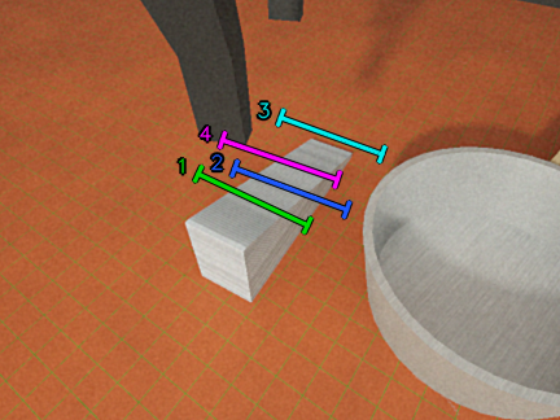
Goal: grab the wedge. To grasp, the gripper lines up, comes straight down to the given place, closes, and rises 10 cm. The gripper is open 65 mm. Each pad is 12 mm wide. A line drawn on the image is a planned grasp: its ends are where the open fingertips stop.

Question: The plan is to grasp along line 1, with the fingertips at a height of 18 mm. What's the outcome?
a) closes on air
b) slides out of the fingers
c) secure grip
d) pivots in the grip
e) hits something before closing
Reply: c
